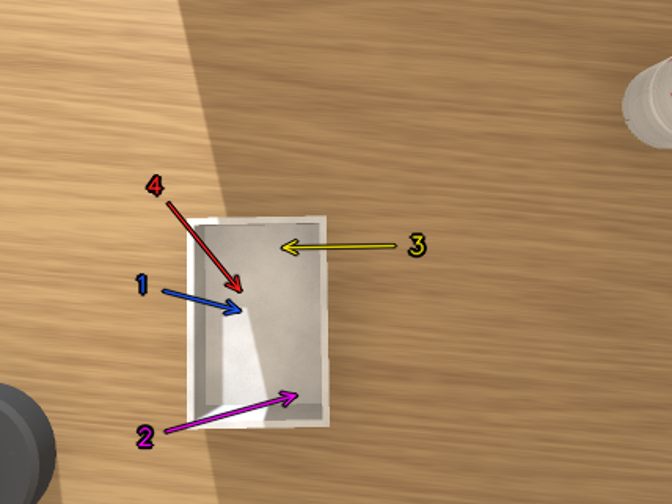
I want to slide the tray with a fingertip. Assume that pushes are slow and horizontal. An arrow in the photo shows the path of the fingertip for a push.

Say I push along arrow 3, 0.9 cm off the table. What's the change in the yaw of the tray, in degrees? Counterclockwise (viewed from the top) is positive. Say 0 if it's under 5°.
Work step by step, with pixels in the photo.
The push goes from [394, 245] to [283, 247].
In the photo, it goes mostly left.
The center of mass is at [261, 315].
The push's line passes above the center of mass.
Pushing left, above the center of mass, turns it counterclockwise.
Answer: 22
